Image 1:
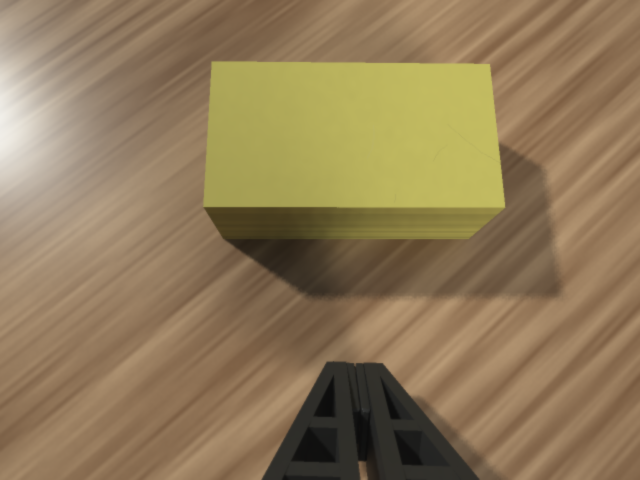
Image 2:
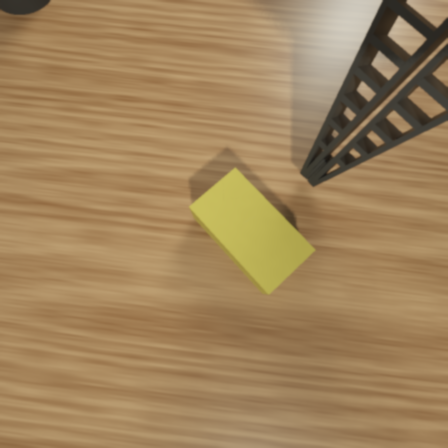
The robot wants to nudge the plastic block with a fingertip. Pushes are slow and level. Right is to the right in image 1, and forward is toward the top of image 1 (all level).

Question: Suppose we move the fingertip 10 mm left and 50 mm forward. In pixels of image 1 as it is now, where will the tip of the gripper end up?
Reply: (310, 175)

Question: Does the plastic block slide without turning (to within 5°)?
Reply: No

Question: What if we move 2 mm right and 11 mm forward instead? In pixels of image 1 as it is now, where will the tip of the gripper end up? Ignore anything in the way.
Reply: (362, 336)

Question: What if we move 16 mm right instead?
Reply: (423, 385)

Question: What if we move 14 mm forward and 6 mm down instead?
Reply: (349, 324)

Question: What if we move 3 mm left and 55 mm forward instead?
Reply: (336, 156)

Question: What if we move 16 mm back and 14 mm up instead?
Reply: (361, 479)

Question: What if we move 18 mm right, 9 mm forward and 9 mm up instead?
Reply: (443, 340)
